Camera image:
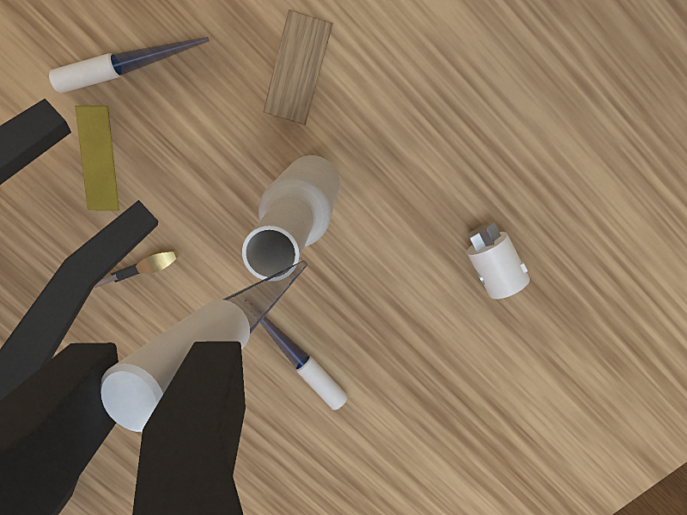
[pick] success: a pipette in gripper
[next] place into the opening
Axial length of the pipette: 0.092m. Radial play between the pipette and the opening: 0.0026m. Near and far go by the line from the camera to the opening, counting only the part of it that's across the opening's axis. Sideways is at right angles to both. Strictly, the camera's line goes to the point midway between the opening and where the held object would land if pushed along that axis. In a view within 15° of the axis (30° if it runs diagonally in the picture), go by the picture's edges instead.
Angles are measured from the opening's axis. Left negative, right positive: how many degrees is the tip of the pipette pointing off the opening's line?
12.7°
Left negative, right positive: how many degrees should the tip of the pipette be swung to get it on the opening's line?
-12.7°
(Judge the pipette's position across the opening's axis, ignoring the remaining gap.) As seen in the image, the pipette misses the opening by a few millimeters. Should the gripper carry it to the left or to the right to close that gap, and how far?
To the left, 11 mm
